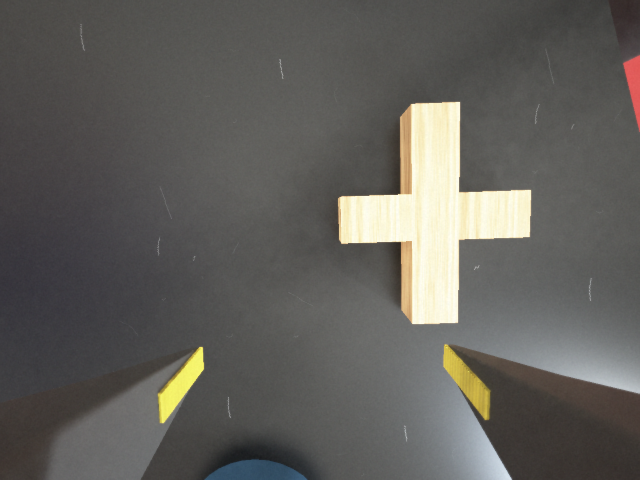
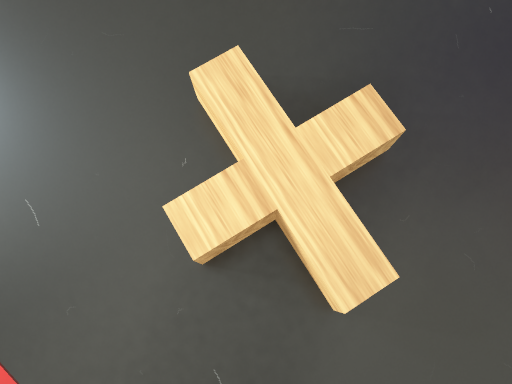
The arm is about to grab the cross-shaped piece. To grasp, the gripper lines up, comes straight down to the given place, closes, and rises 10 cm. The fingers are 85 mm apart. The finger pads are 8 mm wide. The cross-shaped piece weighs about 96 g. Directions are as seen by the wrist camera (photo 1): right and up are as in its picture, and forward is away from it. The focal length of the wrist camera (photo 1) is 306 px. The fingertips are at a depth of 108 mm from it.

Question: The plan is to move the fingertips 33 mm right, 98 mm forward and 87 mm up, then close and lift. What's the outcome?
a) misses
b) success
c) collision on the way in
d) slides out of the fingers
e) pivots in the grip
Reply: c

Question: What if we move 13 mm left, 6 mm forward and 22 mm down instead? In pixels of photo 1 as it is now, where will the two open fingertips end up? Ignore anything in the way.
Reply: (173, 411) and (401, 409)
